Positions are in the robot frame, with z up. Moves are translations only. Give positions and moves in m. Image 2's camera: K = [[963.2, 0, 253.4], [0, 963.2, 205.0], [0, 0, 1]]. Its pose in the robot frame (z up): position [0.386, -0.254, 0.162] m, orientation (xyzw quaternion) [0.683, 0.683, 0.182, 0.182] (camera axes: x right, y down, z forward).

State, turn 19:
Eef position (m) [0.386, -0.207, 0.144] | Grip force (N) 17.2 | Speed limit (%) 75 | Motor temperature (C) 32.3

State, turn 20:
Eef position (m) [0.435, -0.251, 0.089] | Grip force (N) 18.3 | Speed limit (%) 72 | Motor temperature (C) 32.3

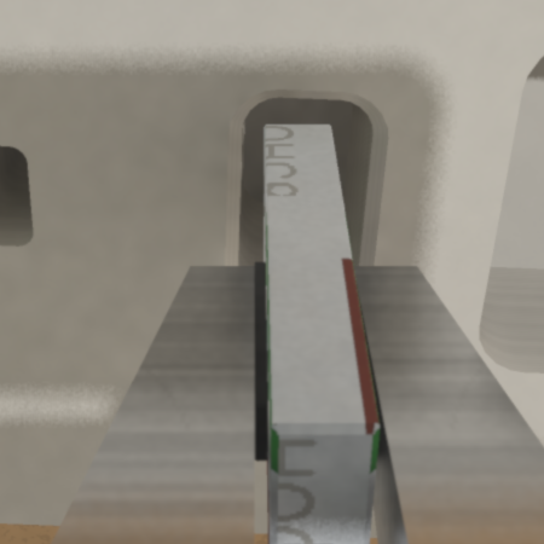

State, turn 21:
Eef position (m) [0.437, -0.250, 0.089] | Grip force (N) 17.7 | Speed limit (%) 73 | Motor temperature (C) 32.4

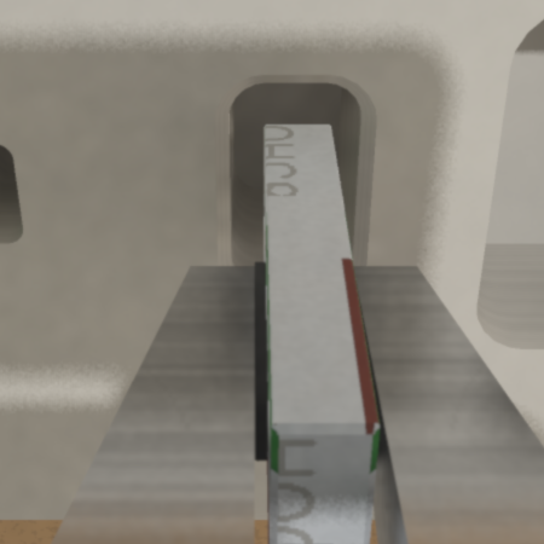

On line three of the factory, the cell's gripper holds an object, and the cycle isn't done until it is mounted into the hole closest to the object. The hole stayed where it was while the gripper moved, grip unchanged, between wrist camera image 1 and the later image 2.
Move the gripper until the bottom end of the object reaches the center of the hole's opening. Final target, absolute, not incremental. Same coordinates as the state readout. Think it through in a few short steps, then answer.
Now at [0.437, -0.250, 0.089]
Move by [0.002, 0.000, -0.004]
x: 0.437 + 0.002 = 0.439
y: -0.250 + 0.000 = -0.250
z: 0.089 - 0.004 = 0.085
Answer: [0.439, -0.250, 0.085]

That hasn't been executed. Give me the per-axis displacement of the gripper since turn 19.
[0.051, -0.043, -0.055]

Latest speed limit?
73%
